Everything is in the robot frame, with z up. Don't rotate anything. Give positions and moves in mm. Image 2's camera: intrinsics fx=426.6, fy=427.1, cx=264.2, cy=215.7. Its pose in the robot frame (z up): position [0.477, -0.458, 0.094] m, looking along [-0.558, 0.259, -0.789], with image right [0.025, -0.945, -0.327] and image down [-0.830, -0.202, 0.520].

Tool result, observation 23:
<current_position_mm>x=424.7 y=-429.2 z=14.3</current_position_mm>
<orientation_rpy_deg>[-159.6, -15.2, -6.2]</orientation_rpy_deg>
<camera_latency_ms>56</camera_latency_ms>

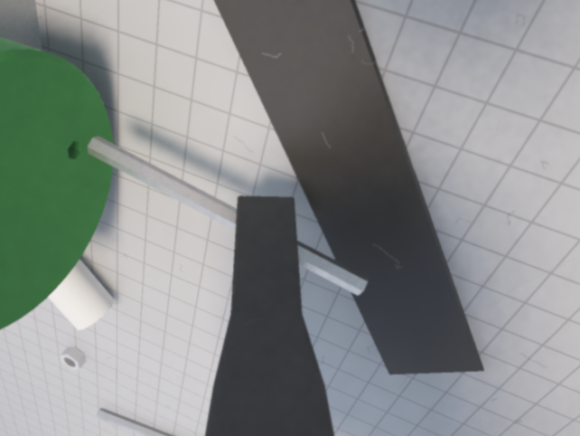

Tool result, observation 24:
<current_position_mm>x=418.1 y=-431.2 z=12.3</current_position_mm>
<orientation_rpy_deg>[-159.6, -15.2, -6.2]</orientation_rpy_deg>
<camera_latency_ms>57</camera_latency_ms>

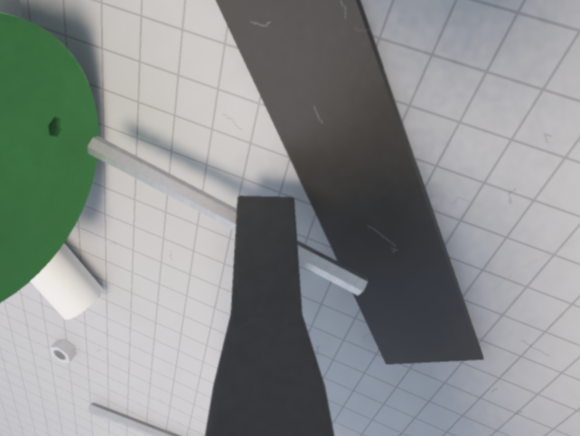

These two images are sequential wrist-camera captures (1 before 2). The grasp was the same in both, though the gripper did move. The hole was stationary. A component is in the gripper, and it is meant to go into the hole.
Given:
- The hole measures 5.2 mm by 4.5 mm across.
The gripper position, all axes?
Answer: x=418.1 y=-431.2 z=12.3

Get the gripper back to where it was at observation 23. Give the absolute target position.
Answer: x=424.7 y=-429.2 z=14.3
